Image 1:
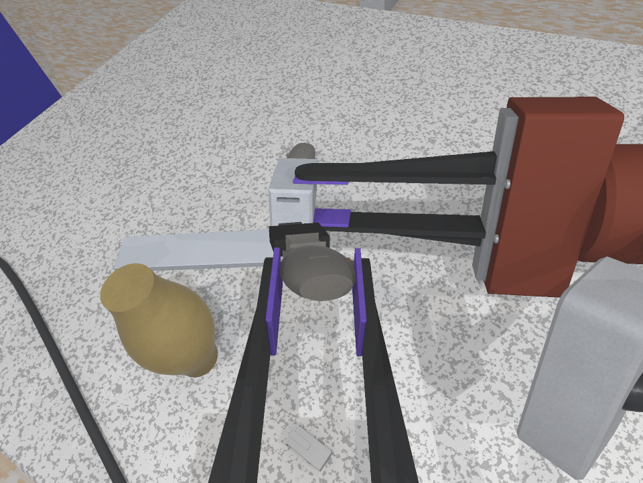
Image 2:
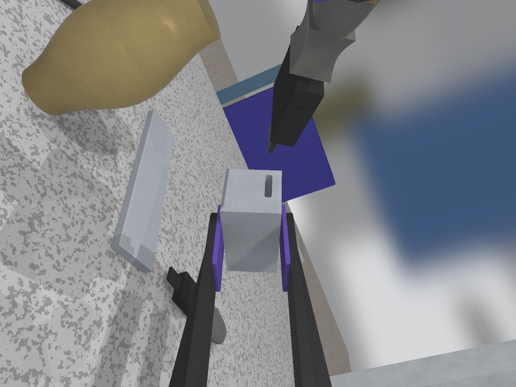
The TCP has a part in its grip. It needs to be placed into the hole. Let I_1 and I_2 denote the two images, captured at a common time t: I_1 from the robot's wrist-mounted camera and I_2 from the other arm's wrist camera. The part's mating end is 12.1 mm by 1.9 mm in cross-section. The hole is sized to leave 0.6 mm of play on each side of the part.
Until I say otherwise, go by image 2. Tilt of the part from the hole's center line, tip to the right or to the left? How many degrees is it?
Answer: left, 15°

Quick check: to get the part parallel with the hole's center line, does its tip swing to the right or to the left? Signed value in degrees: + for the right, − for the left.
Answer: 15
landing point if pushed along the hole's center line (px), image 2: (268, 192)
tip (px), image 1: (289, 224)
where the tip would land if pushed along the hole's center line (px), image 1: (295, 199)
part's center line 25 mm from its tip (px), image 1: (297, 237)

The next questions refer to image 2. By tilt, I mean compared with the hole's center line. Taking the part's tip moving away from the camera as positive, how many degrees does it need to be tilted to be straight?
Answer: -15°
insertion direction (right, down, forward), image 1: [0.05, -0.53, 0.85]
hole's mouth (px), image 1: (288, 199)
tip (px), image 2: (270, 139)

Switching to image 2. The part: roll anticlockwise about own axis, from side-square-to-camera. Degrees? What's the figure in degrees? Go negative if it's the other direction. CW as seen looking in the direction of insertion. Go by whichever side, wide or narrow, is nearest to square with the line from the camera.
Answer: 18

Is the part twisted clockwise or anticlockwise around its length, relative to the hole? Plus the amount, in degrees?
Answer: anticlockwise, 1°
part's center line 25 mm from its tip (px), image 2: (293, 92)
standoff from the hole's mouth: 28.3 mm

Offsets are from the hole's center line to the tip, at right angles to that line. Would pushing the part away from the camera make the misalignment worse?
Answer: No
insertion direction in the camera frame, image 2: [0.00, 0.68, 0.74]
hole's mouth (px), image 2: (268, 185)

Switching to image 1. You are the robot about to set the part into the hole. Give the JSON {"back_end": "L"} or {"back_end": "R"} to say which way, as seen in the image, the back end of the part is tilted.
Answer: {"back_end": "R"}

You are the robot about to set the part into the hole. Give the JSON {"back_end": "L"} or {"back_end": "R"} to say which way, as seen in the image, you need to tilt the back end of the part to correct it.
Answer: {"back_end": "L"}
